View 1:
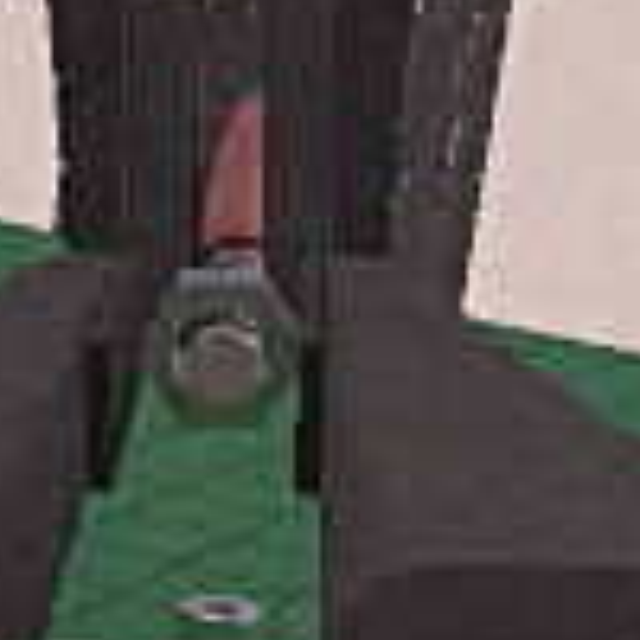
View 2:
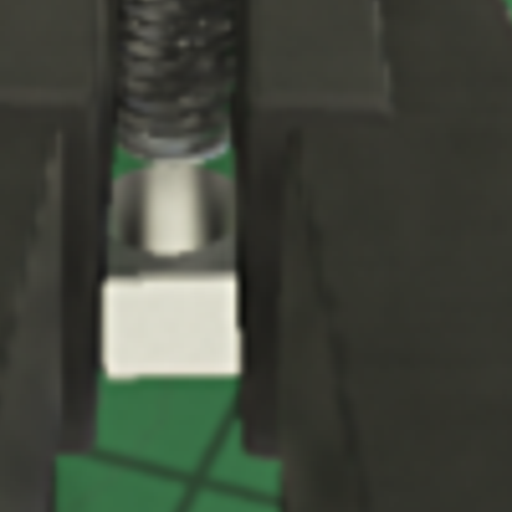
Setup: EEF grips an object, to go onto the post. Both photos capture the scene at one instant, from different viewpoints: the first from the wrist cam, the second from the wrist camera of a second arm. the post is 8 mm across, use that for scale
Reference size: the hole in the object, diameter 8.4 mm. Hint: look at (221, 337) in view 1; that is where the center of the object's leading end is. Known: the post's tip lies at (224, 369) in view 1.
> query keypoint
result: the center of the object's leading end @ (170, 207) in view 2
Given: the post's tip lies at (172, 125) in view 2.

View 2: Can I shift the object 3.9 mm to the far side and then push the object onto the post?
Not yet. Tilt the object's back end 3 degrees left and 3 degrees to the far side, pivoting on its leading end. Then make that move, and push it straight on.
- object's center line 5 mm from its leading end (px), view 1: (221, 352)
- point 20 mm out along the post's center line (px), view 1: (211, 444)
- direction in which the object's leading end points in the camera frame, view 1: [-0.01, -0.25, 0.97]
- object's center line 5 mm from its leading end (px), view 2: (173, 277)
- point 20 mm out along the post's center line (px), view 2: (168, 383)
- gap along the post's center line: 2.8 mm
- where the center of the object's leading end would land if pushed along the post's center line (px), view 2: (171, 168)
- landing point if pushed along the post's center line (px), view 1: (223, 328)
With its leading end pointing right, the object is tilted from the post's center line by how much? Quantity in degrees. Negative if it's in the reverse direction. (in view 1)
-2
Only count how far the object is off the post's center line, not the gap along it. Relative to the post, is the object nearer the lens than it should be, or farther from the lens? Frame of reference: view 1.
Nearer
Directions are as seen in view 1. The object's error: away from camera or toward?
Toward the camera.
